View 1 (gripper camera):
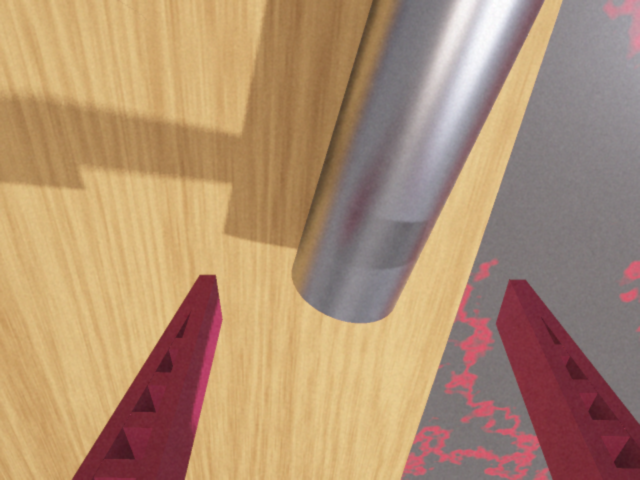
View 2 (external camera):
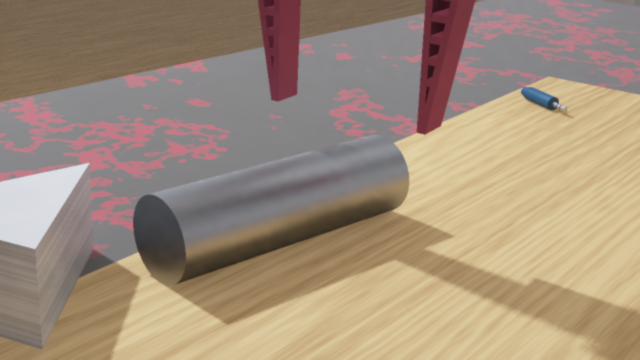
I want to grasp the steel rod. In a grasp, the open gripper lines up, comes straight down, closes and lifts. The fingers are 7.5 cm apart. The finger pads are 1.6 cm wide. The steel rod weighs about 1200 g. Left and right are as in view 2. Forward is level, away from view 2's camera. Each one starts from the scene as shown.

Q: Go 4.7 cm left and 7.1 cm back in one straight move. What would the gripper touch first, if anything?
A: Nothing

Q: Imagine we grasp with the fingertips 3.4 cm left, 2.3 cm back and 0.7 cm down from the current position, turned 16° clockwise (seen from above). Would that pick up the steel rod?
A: No.

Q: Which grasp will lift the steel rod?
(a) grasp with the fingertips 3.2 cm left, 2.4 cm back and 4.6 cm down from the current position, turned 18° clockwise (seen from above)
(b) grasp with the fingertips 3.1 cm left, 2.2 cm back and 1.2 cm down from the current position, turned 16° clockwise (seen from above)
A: (a)
